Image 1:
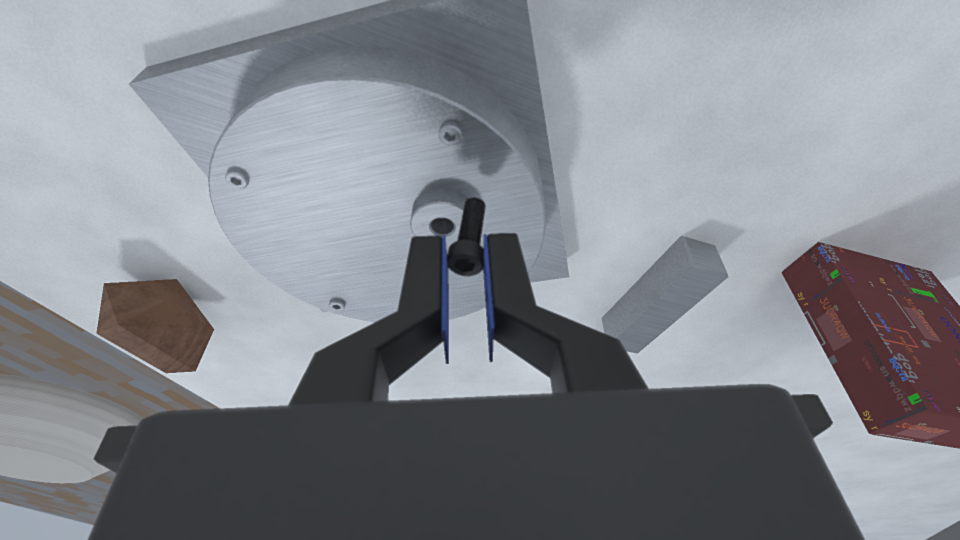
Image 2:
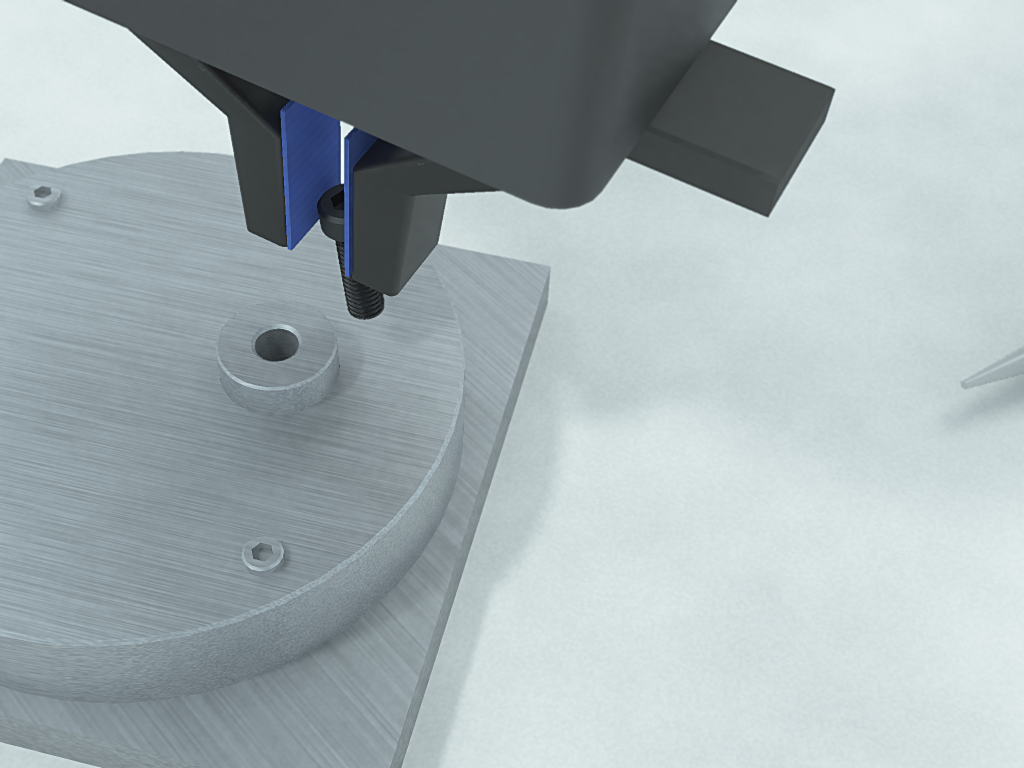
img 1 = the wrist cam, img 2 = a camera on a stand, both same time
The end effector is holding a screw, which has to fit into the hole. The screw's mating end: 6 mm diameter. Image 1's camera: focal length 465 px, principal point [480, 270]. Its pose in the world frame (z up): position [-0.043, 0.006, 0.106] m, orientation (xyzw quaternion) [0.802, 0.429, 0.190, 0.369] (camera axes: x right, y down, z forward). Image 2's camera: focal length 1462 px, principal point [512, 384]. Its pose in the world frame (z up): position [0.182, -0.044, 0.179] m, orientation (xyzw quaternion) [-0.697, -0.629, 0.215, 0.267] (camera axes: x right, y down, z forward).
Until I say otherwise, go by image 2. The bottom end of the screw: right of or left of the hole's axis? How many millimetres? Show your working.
Tip at [366, 307], hole at [276, 342]
Gap along the axis ≈ 2.8 mm
Pushed straight in, it lands at [367, 319]
Its miss has a component of 92.4 px right
Scale that way ≈ 6.41 px/mm
Offset = 92.4 / 6.41 = 14.4 mm
Answer: 14.4 mm right

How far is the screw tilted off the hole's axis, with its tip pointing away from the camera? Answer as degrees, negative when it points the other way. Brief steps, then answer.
Tip at [366, 307]
10 mm back along its center line: [358, 260]
If it were straight, that would be at [363, 262]
The difference has a component of 2.7 px away from the camera
At about 4.69 px/mm, that's 2.7 / 4.69 = 0.6 mm
Its rear end leans asin(0.6 / 10) = 3° that way, so its tip points towards the camera
Answer: -3

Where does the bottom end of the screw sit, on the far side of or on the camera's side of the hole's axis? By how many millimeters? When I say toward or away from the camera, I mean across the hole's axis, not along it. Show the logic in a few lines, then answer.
Image 2: tip at [366, 307], hole at [276, 342]
Image 1: tip at [475, 205], hole at [442, 227]
Let g be the gap along the axis, d the offset away from image 2's camera, and s the offset to the right in image 2
s ≈ 14.4 mm
In image 2 it looks 3.7 mm out along the axis: 0.67 g + 0.74 d - 0.03 s = 3.7
In image 1 it looks -6.8 mm out along the axis: 0.7 g - 0.52 d - 0.49 s = -6.8
Solving: g = 2.7 mm, d = 3.1 mm
Answer: 3.1 mm to the far side
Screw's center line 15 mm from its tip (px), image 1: [468, 244]
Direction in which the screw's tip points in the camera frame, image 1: [0.11, -0.75, 0.65]
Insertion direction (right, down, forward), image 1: [0.01, -0.76, 0.66]
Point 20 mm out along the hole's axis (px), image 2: [264, 251]
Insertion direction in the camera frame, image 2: [-0.04, 0.64, 0.76]
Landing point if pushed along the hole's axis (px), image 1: [475, 198]
